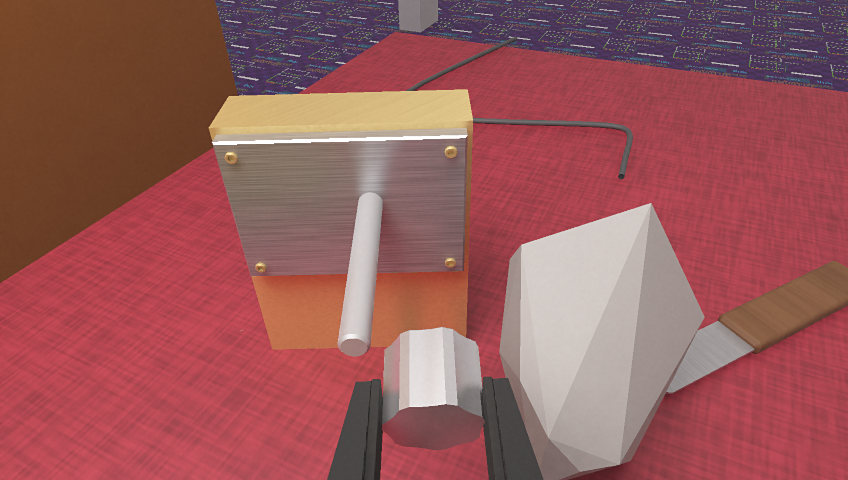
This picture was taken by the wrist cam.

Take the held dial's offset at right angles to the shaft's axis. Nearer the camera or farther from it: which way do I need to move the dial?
Farther from it.
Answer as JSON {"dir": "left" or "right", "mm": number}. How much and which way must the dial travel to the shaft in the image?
{"dir": "left", "mm": 19}
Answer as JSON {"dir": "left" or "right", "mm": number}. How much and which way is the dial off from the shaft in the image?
{"dir": "right", "mm": 19}
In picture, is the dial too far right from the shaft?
Yes
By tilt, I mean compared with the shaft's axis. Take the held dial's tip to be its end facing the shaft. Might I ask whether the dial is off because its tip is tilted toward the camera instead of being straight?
Yes
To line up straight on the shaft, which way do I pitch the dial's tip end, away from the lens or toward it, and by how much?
Away from the lens, 9°
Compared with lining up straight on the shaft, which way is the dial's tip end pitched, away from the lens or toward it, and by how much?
Toward the lens, 9°
